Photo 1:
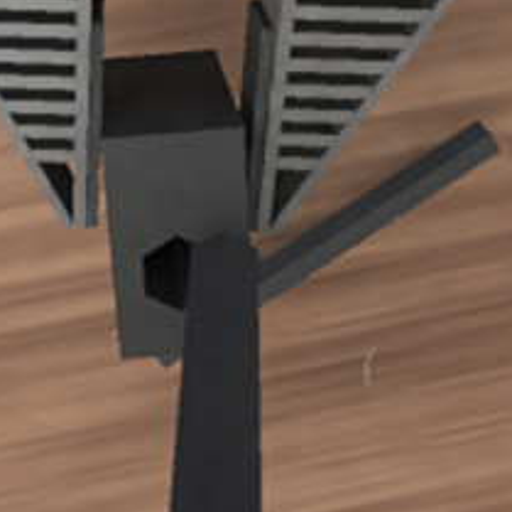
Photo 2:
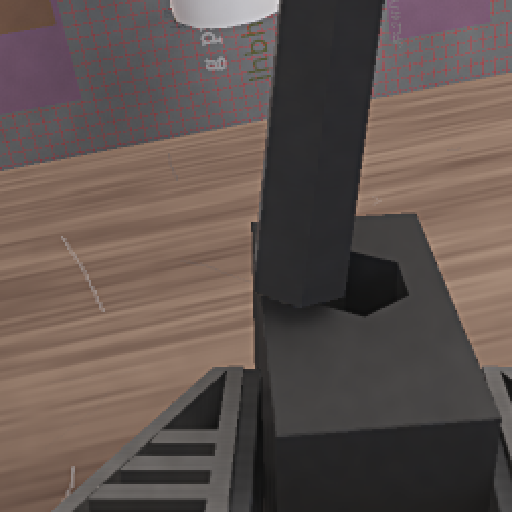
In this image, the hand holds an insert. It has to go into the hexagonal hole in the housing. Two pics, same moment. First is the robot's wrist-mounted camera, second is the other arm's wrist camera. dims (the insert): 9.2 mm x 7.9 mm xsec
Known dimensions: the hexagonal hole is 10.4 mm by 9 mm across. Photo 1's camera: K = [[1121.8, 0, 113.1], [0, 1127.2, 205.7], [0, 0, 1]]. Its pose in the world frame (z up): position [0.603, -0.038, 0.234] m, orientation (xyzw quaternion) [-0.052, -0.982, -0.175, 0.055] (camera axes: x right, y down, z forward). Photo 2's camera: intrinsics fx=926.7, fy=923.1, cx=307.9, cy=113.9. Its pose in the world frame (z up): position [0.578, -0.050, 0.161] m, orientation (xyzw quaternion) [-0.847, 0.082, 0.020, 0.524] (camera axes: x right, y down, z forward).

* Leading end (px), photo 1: (224, 261)
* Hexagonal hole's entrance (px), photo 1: (179, 273)
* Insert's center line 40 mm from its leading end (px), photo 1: (216, 487)
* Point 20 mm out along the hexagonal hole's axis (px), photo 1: (189, 350)
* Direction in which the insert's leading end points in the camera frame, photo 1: [0.10, -0.46, 0.88]
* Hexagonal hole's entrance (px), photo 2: (355, 281)
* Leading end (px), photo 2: (297, 284)
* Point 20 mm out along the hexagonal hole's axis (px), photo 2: (362, 84)
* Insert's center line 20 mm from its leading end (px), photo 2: (322, 70)
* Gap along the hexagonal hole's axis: 1 mm
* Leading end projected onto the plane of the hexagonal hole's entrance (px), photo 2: (297, 297)
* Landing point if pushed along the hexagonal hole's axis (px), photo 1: (223, 257)
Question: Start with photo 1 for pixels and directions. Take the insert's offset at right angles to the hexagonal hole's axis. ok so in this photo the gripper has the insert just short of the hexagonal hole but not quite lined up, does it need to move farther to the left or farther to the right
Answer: farther to the left
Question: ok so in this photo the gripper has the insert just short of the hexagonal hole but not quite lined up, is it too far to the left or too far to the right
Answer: too far to the right
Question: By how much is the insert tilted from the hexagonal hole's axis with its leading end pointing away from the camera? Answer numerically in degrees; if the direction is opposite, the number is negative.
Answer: -6
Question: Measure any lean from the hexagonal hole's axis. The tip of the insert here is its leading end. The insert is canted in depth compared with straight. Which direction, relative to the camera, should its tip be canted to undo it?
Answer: Away from the camera
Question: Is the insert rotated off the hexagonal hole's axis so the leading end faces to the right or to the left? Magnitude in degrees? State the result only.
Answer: Right, 7°
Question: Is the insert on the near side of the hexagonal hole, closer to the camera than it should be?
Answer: Yes
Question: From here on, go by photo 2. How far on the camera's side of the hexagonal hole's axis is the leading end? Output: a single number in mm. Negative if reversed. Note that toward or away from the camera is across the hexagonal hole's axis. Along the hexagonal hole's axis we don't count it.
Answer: 3
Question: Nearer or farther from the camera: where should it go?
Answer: farther
